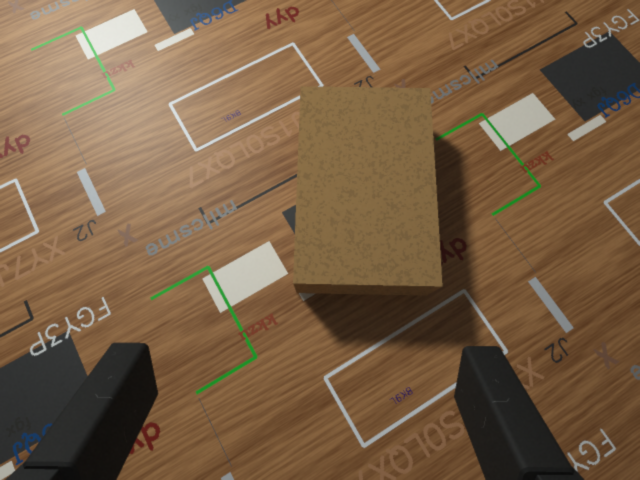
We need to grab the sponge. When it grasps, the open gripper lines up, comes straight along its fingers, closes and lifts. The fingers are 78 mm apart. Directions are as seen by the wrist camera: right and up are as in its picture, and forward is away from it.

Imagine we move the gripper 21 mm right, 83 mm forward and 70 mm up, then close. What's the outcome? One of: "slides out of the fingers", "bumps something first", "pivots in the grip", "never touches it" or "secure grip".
secure grip
